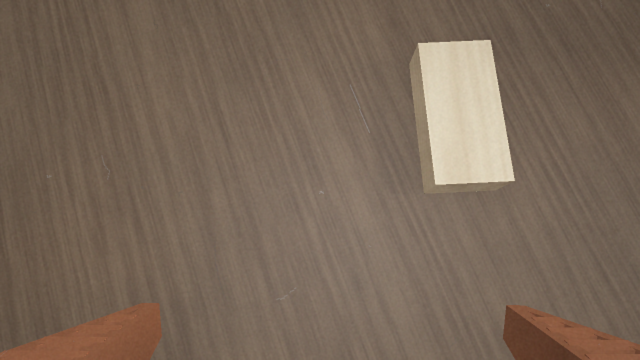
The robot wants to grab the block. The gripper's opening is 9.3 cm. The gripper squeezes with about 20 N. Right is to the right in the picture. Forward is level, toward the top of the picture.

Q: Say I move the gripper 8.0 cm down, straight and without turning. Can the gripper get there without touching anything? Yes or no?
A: No

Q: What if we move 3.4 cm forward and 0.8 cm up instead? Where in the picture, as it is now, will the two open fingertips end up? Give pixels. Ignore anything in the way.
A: [161, 191] and [503, 193]

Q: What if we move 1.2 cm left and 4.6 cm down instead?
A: [175, 306] and [417, 307]
